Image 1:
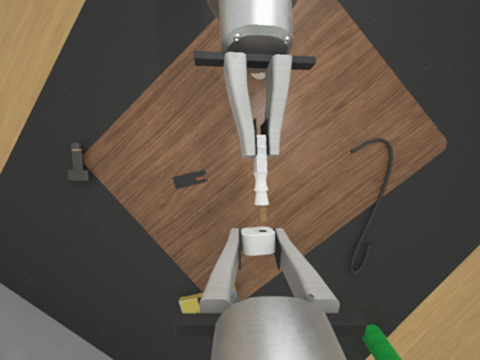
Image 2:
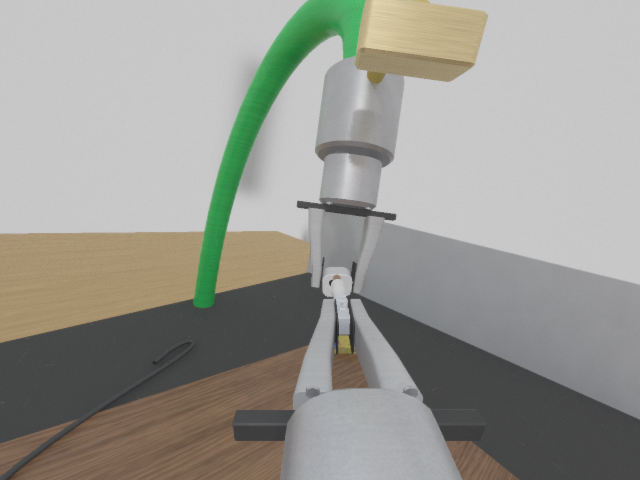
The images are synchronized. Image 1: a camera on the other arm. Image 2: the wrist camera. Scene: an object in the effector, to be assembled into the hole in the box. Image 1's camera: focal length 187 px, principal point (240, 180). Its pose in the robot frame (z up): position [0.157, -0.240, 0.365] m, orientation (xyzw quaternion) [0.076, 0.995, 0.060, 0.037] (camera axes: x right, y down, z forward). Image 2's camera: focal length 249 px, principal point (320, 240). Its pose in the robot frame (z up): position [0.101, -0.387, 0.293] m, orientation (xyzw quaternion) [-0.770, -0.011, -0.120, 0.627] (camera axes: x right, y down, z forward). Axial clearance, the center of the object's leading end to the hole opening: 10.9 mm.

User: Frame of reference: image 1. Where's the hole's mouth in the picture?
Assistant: (262, 230)
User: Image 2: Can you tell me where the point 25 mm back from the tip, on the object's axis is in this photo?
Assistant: (338, 292)
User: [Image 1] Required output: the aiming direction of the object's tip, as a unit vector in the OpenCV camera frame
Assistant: [0.04, 1.00, 0.00]
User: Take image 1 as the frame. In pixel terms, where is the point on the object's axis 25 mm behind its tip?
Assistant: (261, 188)
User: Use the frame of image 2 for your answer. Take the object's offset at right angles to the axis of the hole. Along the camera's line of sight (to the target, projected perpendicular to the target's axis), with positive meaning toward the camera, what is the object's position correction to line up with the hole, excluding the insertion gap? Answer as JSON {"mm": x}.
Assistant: {"mm": -10.2}
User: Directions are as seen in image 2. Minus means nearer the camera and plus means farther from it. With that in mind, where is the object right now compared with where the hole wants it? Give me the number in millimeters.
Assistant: -10.2 mm
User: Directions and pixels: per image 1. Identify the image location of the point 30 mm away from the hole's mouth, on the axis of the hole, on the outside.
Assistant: (261, 194)
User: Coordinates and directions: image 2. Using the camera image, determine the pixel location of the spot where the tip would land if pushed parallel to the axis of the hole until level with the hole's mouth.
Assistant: (335, 272)
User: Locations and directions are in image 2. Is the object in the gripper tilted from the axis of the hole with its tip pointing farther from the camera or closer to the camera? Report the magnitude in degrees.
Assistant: 0°
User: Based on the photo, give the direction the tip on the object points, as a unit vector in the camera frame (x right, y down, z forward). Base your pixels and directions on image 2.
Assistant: [0.00, -0.31, 0.95]
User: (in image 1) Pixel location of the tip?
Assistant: (262, 220)
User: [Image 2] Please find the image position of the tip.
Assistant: (336, 277)
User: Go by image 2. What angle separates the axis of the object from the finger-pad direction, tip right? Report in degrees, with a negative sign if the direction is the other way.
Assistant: 0
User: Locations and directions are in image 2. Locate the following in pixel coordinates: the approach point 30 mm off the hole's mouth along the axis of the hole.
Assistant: (334, 301)
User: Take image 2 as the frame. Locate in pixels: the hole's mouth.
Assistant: (332, 283)
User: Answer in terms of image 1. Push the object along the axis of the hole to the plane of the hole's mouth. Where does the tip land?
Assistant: (262, 234)
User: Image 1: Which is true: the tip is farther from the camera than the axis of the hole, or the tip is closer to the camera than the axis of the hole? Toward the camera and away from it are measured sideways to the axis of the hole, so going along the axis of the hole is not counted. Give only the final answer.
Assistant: closer
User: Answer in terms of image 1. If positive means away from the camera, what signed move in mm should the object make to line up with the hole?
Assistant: +11.0 mm
